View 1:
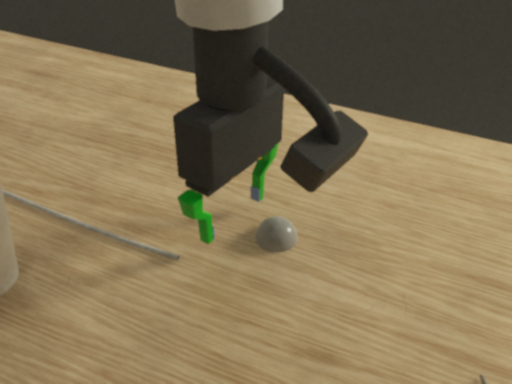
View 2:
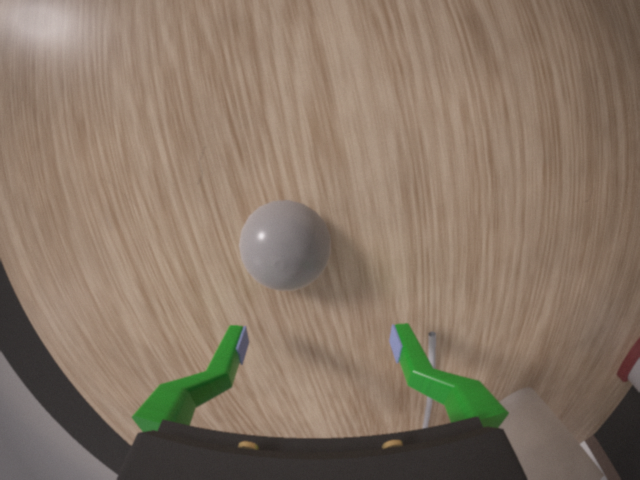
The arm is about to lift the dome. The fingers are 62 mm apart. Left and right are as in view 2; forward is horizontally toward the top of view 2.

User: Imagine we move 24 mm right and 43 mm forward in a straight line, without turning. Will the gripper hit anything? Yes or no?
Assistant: Yes
